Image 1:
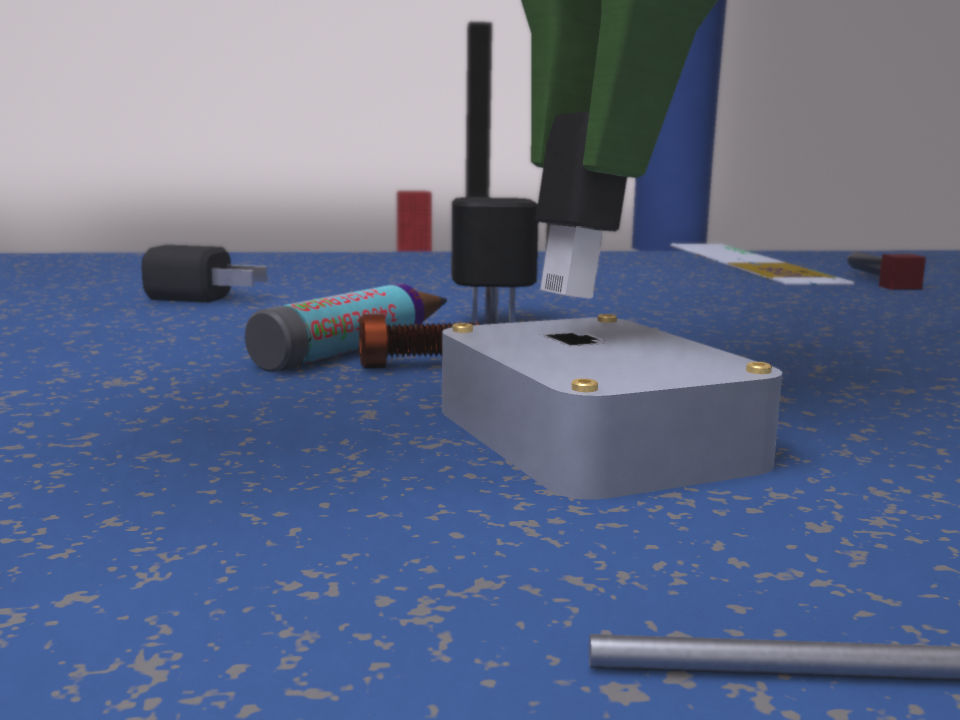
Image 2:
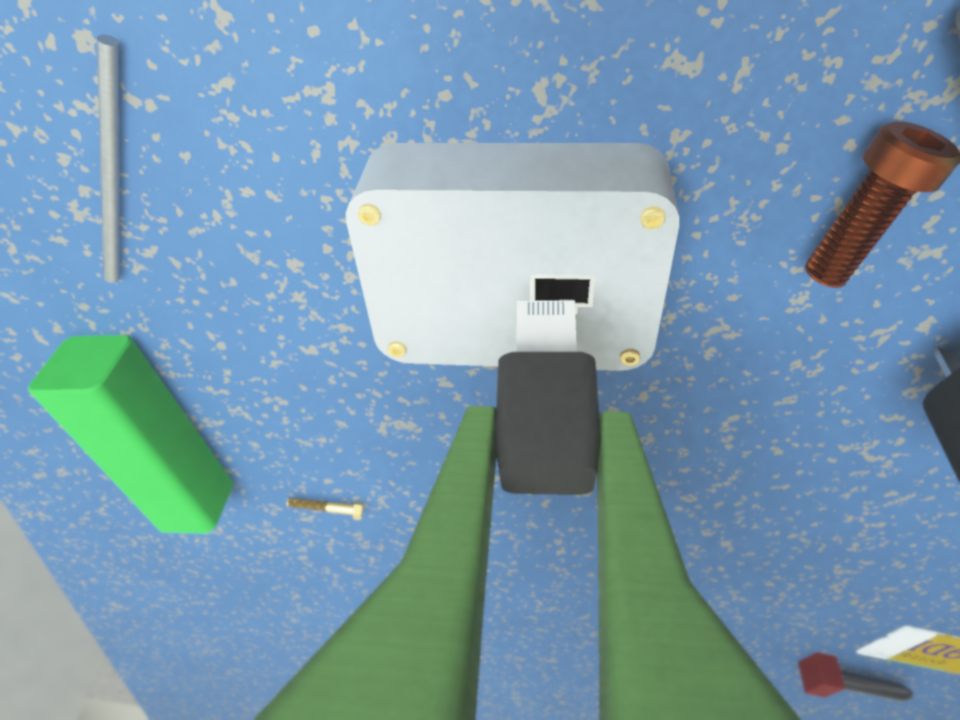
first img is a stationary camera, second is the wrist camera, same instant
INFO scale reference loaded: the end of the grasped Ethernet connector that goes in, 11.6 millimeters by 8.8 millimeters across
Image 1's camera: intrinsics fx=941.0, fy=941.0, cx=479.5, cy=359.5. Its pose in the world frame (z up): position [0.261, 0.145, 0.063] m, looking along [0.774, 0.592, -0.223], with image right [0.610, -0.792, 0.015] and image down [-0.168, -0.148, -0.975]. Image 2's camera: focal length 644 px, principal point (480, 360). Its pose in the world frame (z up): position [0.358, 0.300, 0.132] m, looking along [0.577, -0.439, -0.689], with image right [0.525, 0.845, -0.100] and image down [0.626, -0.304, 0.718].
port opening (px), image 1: (571, 339)
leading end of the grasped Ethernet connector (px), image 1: (565, 294)
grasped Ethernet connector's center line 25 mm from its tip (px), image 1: (583, 180)
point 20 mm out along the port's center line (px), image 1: (574, 251)
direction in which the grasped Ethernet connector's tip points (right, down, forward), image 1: [-0.14, 0.98, 0.12]
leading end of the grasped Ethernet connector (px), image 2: (545, 310)
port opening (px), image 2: (561, 290)
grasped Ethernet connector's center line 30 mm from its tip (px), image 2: (547, 438)
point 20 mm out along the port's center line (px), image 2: (560, 354)
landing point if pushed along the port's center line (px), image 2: (546, 277)
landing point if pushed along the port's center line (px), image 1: (563, 343)

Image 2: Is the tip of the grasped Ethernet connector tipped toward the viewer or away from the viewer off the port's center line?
toward

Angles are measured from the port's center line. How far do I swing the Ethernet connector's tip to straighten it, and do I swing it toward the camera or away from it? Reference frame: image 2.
9°, away from the camera

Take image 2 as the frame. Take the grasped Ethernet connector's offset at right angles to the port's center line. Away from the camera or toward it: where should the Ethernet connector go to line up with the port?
Away from it

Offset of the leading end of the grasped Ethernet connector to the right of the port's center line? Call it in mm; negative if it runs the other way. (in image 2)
-3.4

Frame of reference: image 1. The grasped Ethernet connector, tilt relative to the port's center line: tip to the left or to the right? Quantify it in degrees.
left, 7°

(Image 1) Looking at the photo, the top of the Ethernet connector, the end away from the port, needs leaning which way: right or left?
left

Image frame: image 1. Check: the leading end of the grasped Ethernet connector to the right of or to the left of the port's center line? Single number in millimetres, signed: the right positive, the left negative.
-1.7

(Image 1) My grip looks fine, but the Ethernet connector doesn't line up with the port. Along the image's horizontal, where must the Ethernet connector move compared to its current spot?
To the right of it.
